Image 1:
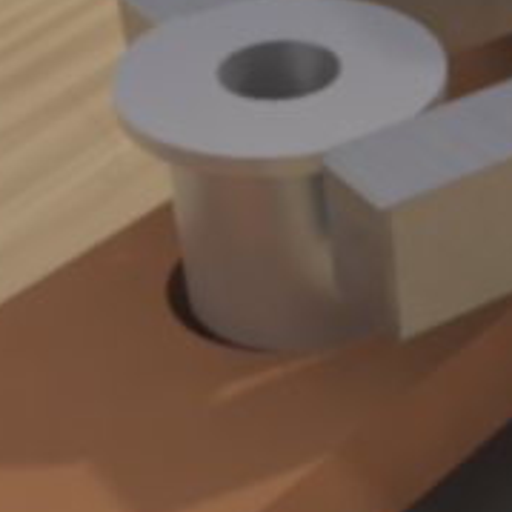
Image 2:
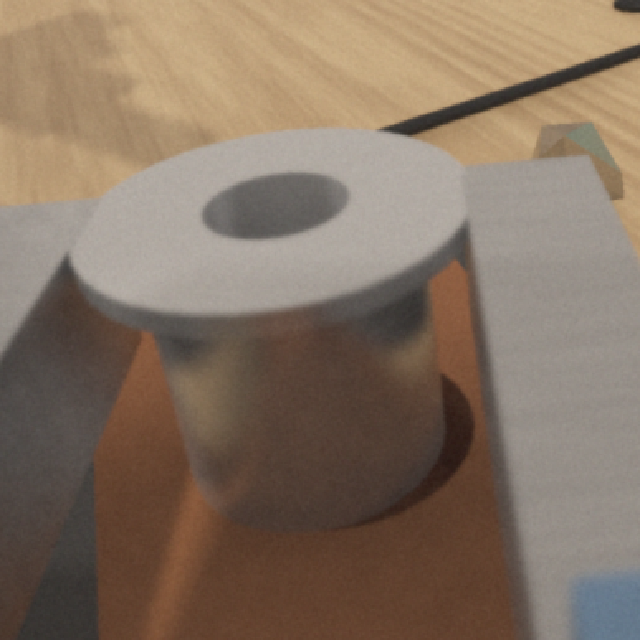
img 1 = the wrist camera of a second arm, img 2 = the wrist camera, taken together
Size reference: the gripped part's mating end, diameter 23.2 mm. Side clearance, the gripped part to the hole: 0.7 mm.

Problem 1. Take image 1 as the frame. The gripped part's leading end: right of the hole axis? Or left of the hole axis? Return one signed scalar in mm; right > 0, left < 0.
1.7

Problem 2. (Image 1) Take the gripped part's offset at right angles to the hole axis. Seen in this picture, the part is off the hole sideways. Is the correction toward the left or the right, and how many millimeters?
Toward the left, 1.7 mm

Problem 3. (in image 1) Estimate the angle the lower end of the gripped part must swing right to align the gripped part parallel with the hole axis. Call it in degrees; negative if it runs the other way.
1

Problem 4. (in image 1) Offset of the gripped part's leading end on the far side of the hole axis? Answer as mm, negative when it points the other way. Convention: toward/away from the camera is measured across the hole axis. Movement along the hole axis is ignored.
-1.5

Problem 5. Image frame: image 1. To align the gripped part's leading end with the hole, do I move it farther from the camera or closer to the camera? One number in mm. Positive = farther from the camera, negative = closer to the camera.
1.5
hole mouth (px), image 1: (285, 278)
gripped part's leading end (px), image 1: (302, 282)
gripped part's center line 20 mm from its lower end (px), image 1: (283, 109)
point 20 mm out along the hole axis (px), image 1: (262, 107)
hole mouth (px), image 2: (343, 431)
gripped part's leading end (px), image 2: (319, 436)
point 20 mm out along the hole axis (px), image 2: (311, 244)
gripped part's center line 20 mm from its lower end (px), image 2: (284, 249)
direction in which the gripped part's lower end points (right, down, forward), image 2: [0.07, 0.87, 0.50]
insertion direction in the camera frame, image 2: [0.07, 0.87, 0.48]
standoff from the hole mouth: 0.3 mm
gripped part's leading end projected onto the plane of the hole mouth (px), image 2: (320, 439)
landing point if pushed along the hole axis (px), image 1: (302, 285)

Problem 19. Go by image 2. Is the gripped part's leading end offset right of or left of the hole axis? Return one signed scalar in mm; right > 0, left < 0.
-2.2

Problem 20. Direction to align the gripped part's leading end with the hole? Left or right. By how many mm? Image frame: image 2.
right, 2.2 mm
